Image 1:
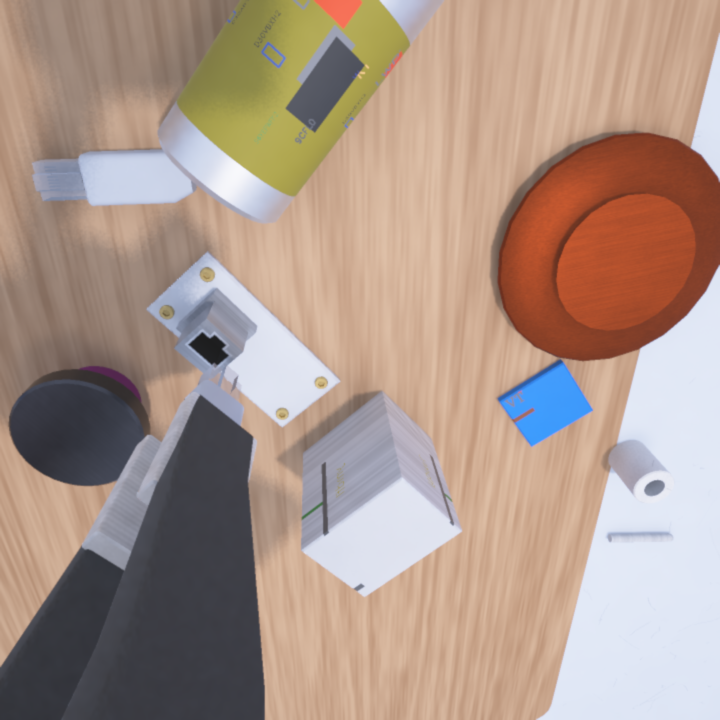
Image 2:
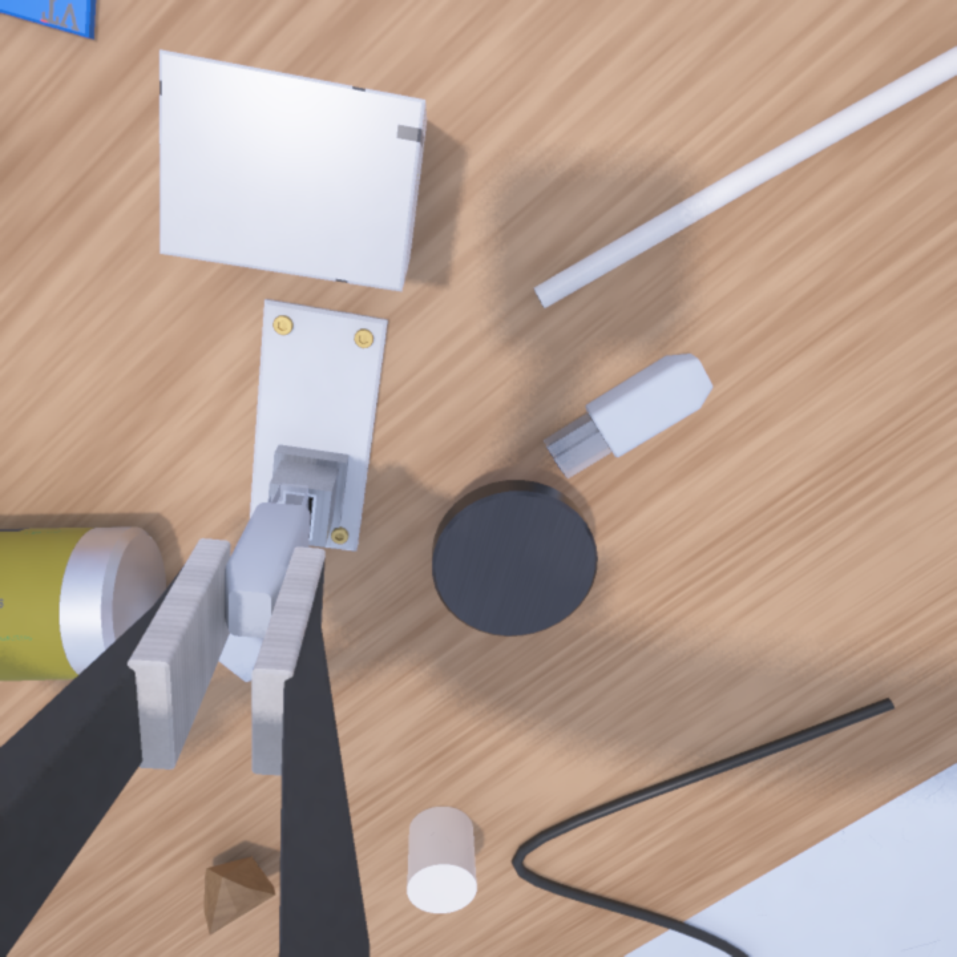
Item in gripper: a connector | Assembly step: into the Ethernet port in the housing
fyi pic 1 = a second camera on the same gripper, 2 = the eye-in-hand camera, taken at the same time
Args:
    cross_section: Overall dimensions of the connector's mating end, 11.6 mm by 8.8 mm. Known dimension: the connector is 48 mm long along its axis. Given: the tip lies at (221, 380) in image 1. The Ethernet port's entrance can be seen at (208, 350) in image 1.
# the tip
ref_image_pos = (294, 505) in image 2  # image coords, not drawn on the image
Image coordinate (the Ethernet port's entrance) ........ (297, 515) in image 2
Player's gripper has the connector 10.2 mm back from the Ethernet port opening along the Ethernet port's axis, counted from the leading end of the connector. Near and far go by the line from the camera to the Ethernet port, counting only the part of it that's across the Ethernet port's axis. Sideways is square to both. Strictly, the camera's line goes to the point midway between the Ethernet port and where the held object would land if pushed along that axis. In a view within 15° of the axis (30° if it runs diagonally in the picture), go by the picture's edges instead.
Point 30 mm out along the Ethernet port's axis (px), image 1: (191, 395)
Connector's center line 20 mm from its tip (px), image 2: (278, 544)
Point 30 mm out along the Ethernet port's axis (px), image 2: (275, 574)
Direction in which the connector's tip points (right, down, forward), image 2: [-0.06, -0.39, 0.92]
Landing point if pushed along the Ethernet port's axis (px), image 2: (301, 488)
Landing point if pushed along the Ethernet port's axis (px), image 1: (226, 365)

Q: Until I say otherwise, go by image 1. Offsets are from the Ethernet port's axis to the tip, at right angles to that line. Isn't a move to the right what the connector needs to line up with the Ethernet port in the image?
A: No

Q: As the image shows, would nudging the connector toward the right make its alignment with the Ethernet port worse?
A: Yes

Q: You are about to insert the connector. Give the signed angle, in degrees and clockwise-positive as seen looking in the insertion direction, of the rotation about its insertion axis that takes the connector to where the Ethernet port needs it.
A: +3°

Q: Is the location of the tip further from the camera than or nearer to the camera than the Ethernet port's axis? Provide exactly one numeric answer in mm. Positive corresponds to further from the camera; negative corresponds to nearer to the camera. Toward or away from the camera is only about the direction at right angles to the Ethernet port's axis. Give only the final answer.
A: 3.7

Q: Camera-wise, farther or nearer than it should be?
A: Farther

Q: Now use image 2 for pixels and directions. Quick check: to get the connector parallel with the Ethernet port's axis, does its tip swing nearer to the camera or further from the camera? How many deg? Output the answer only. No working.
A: 0°
